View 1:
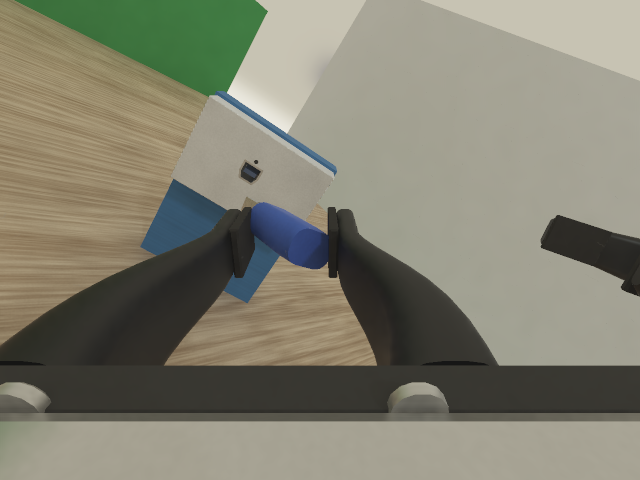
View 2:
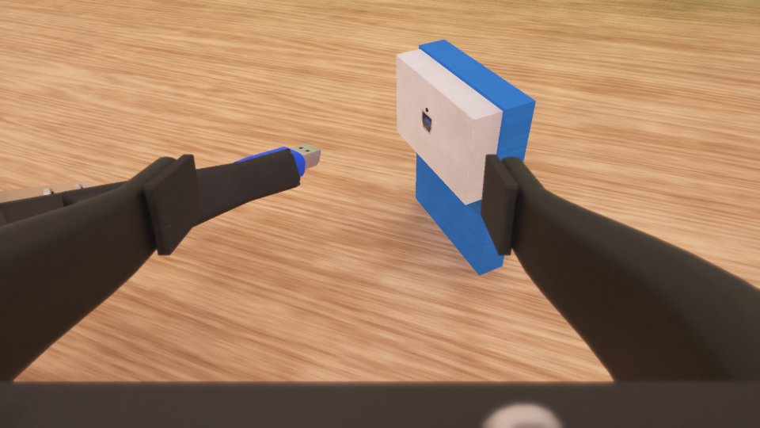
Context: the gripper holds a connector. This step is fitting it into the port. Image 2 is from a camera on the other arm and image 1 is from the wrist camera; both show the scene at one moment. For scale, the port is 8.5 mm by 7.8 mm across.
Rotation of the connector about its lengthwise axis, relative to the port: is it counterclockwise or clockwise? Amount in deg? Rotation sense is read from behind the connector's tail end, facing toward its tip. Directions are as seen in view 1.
counterclockwise, 4 degrees
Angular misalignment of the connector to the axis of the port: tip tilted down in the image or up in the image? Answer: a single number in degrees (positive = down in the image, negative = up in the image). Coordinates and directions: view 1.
0
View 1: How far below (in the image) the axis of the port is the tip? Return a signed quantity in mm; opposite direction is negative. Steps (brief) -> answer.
Tip at (252, 210), port at (249, 173)
Gap along the axis ≈ 59.2 mm
Pushed straight in, it lands at (274, 172)
Its miss has a component of 0.9 px up in the image
Scale that way ≈ 2.02 px/mm
Offset = 0.9 / 2.02 = 0.4 mm
Final answer: -0.4
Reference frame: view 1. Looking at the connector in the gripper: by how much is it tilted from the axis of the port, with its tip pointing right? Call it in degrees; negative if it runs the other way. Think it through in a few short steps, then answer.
Tip at (252, 210)
30 mm back along its center line: (299, 241)
If it were straight, that would be at (229, 249)
The difference has a component of 66.3 px right
At about 3.92 px/mm, that's 66.3 / 3.92 = 16.9 mm
Its tail end leans asin(16.9 / 30) = 34° that way, so its tip points left
Final answer: -34
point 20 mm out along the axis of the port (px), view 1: (240, 183)
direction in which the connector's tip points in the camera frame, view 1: [-0.56, -0.34, 0.75]
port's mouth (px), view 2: (426, 122)
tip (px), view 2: (313, 154)
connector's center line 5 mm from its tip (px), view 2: (304, 157)
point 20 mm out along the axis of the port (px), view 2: (388, 133)
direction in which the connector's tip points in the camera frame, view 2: [0.55, -0.30, 0.78]
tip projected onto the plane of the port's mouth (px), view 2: (438, 119)
